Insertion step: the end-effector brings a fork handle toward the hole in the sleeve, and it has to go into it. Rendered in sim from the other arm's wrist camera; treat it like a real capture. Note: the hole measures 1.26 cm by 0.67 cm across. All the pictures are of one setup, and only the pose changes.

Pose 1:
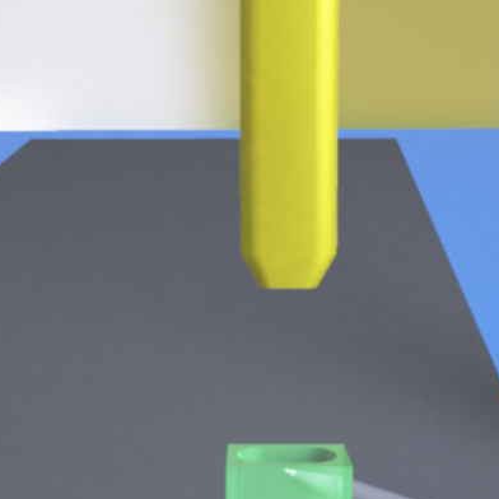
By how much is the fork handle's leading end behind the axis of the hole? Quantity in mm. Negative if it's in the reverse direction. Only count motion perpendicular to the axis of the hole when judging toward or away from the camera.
-3.3
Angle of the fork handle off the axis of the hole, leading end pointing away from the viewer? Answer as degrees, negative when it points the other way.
0
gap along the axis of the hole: 21.6 mm

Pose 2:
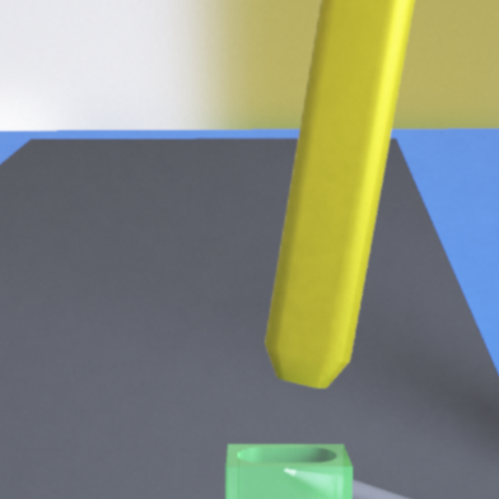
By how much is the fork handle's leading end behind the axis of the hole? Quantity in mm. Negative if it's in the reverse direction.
3.4
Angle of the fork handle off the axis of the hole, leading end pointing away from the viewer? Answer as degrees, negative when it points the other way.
1
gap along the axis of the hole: 8.7 mm

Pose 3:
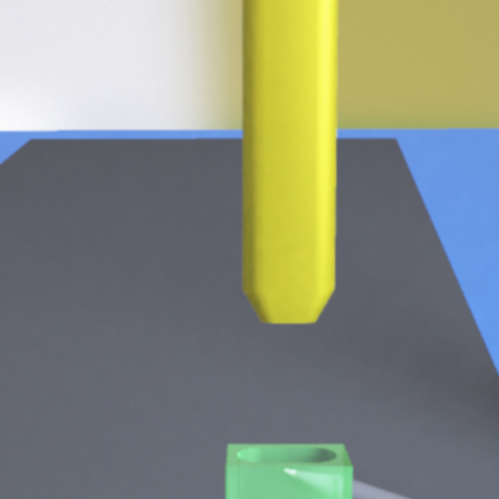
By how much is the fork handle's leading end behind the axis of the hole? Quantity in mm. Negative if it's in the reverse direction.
0.0
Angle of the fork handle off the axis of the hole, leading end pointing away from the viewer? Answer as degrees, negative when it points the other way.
0
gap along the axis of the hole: 17.1 mm

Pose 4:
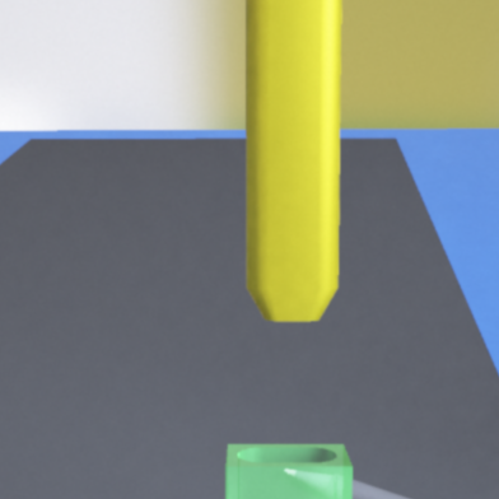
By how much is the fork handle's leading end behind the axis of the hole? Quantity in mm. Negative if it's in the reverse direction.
0.0
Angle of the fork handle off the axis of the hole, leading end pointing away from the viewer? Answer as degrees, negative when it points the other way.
0
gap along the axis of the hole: 17.3 mm

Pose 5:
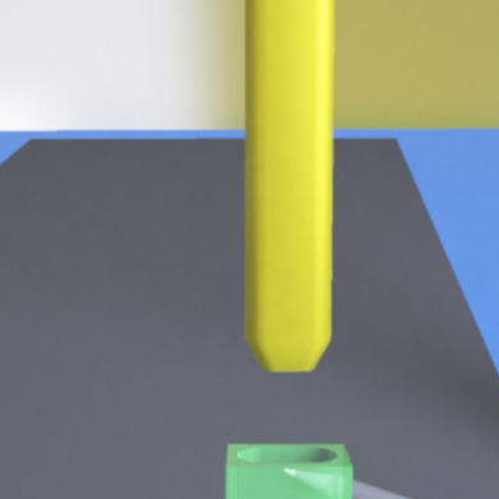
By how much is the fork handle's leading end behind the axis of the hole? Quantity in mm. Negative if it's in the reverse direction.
6.6
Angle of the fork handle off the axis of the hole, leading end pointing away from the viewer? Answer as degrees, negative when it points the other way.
0
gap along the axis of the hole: 9.8 mm

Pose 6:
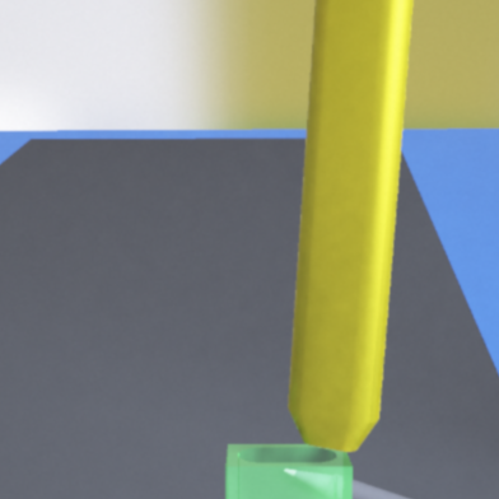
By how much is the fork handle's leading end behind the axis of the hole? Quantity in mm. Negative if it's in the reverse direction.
-3.2
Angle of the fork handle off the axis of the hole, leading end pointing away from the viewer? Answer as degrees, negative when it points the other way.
0
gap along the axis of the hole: 2.3 mm

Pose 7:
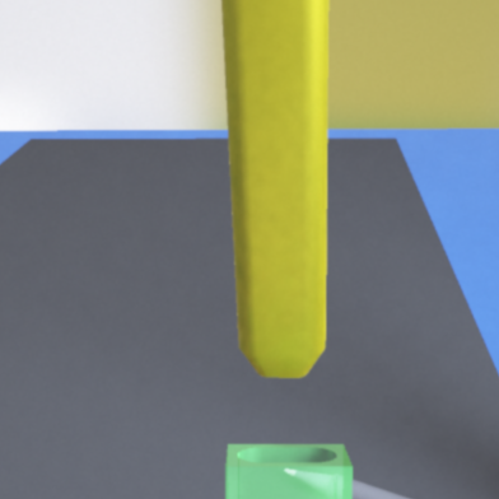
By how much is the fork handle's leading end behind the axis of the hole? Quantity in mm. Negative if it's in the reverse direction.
6.2
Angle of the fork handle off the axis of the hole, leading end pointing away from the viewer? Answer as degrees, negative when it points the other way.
22
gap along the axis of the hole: 9.6 mm

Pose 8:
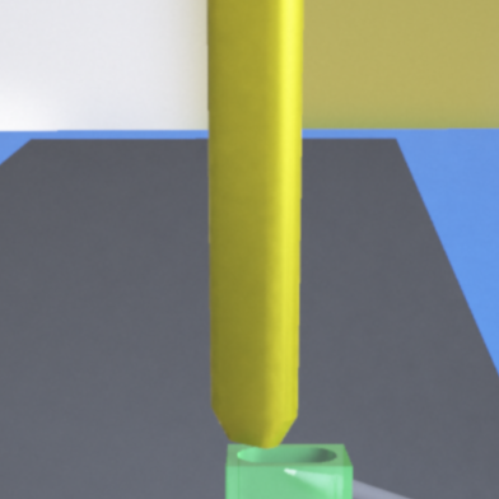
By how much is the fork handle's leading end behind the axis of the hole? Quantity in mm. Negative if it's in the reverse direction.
-2.8
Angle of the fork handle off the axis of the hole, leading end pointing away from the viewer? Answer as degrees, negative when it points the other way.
6
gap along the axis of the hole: 2.6 mm
